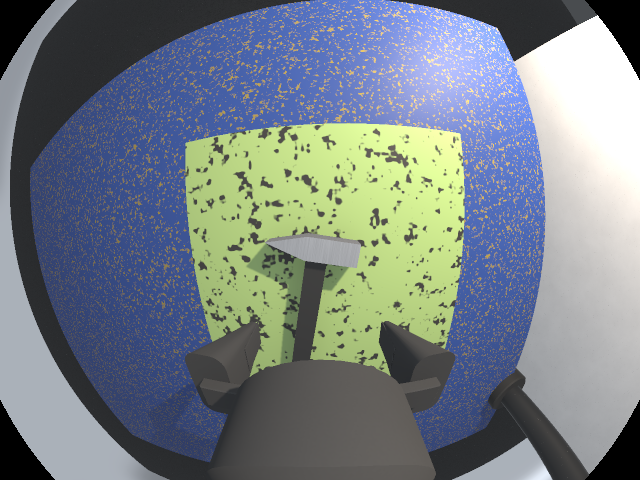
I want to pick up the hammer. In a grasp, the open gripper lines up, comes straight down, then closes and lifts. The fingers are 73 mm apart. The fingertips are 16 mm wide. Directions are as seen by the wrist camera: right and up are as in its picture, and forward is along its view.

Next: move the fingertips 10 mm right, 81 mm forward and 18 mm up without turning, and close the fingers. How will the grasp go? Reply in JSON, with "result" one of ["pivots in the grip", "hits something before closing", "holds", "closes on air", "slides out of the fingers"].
{"result": "holds"}
